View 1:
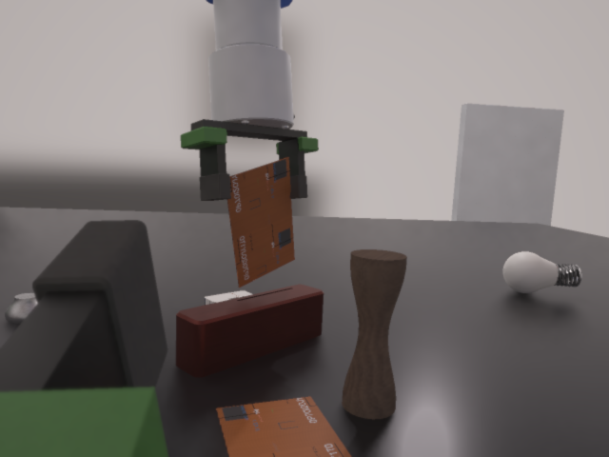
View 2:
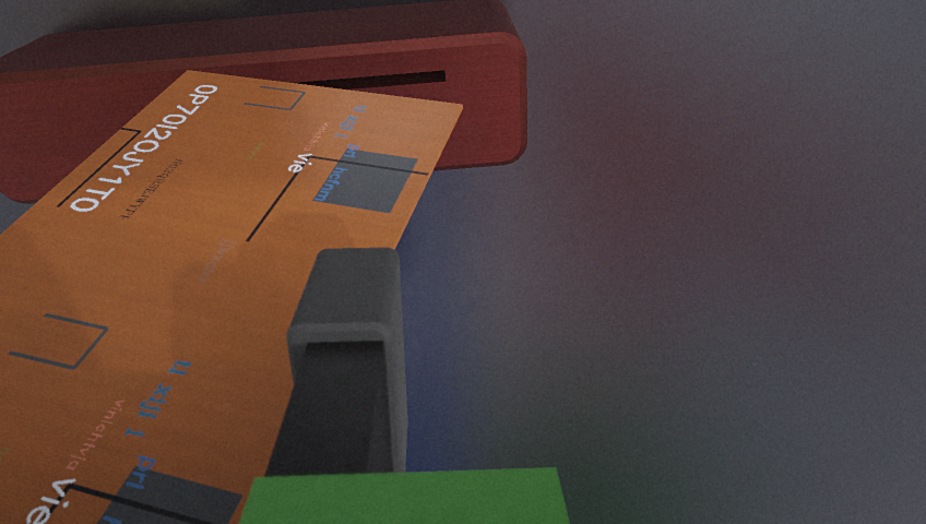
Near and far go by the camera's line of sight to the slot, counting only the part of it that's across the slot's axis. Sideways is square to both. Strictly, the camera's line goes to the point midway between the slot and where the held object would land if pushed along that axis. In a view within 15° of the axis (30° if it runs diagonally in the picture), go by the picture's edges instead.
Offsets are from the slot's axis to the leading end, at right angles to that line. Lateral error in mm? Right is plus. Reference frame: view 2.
1.5 mm
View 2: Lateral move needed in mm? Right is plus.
-1.5 mm
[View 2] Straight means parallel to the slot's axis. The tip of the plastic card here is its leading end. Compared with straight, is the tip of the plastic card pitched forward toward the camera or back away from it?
The tip is pitched forward toward the camera.
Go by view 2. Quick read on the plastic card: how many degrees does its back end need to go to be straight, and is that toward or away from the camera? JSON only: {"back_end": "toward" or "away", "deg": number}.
{"back_end": "toward", "deg": 19}
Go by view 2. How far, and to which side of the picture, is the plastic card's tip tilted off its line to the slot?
9° to the right
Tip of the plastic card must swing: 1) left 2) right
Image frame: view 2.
1
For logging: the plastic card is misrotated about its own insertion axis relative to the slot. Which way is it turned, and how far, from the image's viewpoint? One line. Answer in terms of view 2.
clockwise 4 degrees
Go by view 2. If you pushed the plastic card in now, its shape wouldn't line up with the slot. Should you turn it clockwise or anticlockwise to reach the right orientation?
Turn it anticlockwise.
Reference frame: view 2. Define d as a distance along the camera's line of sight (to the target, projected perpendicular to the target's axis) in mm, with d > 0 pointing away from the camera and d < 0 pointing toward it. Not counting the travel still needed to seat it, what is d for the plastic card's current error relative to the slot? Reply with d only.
-6.2
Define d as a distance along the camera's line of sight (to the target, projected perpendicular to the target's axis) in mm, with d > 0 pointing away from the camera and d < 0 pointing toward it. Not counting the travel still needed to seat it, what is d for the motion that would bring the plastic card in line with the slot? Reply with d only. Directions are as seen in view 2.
6.2
